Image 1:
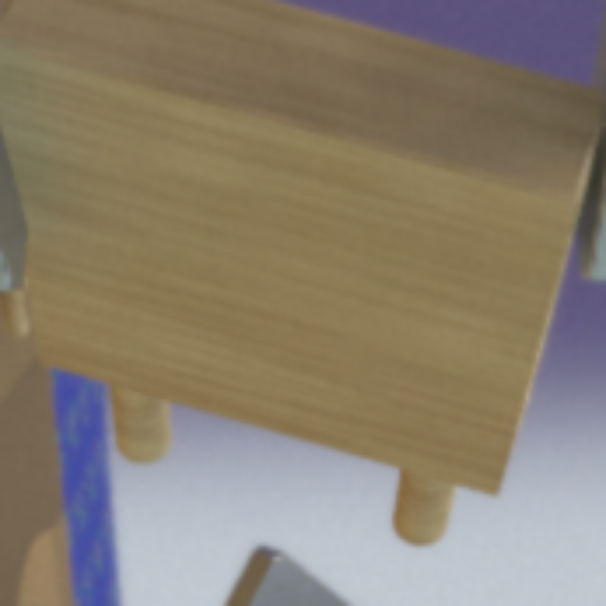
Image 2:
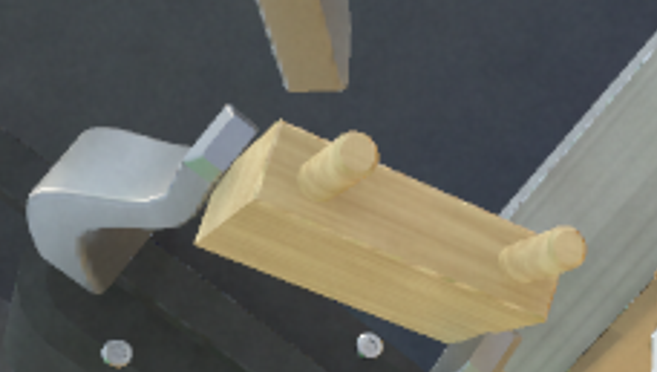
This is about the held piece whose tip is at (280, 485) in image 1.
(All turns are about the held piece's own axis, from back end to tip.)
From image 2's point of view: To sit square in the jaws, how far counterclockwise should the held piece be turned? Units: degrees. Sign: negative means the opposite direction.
-18
